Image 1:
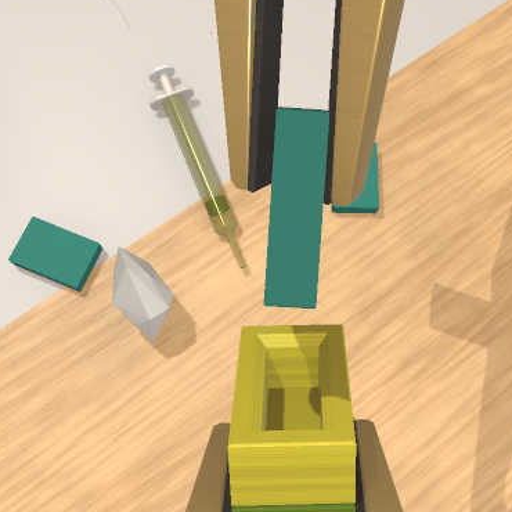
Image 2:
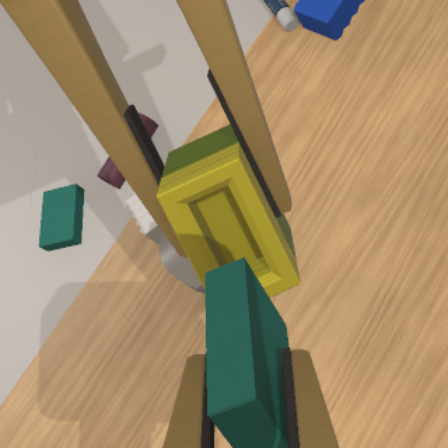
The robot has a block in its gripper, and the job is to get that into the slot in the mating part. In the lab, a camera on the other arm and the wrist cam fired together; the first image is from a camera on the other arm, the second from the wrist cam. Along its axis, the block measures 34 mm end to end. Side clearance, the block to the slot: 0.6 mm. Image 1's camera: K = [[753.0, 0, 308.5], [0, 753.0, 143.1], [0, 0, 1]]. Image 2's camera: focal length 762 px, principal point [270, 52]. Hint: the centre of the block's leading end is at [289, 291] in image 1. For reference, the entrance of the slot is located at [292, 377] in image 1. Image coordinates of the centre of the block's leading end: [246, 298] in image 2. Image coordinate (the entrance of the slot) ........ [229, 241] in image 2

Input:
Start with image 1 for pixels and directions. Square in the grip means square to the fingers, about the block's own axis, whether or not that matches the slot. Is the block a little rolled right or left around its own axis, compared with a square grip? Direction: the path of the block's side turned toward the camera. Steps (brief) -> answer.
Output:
Across its leading end, its midline runs from [265, 290] to [313, 293]
Square in the fingers, that would run from [267, 288] to [312, 295]
So it's rolled about 23° right
=> right
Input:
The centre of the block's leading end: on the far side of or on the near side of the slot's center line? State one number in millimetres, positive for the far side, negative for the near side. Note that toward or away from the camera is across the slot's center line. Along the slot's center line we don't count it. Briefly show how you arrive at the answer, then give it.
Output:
Image 1: leading end at [289, 291], slot at [292, 377]
Image 2: leading end at [246, 298], slot at [229, 241]
Let g be the gap along the axis, d the offset away from image 1's camera, and s the offset to the right in image 1
s ≈ -0.1 mm
In image 1 it looks 15.2 mm out along the axis: 0.79 g + 0.61 d = 15.2
In image 2 it looks 11.8 mm out along the axis: 0.4 g + 0.81 d + 0.42 s = 11.8
Solving: g = 12.9 mm, d = 8.3 mm
=> 8.3
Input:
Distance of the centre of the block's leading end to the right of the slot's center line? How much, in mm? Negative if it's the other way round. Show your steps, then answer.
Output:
Leading end at [289, 291], slot at [292, 377]
Gap along the axis ≈ 12.7 mm
Pushed straight in, it lands at [291, 349]
Its miss has a component of 0.4 px left
Scale that way ≈ 5.36 px/mm
Offset = 0.4 / 5.36 = 0.1 mm
=> -0.1
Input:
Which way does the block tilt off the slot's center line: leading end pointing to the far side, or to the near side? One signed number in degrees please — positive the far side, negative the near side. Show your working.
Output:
If it were straight, the block would be seen about 59° from end-on
It's seen about 76° from end-on
Its tail end leans 76 - 59 = 17° to the far side, so its leading end points to the near side
=> -17
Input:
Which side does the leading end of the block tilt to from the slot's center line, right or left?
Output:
left
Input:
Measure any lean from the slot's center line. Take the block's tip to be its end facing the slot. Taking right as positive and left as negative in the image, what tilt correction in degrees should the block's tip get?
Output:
5°
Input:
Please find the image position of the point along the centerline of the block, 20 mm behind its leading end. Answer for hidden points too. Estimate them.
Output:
[296, 185]
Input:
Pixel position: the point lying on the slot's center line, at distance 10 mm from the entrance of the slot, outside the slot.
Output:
[290, 330]
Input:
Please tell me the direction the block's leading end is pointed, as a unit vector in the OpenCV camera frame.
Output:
[-0.07, 1.00, 0.05]
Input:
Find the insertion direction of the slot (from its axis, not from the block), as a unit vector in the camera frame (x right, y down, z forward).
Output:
[0.01, 0.94, 0.35]
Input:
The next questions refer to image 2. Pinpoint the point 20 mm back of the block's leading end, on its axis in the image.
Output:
[253, 376]
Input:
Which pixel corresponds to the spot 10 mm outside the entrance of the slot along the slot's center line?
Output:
[229, 260]
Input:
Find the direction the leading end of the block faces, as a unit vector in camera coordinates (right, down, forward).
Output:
[-0.09, -0.46, 0.88]
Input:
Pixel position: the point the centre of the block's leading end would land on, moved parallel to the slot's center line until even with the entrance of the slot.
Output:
[245, 271]
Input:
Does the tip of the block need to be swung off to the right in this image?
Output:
Yes.
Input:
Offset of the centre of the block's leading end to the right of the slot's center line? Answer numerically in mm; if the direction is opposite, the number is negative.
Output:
3.7
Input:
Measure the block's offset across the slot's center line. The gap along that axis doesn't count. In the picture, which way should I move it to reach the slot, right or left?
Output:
left
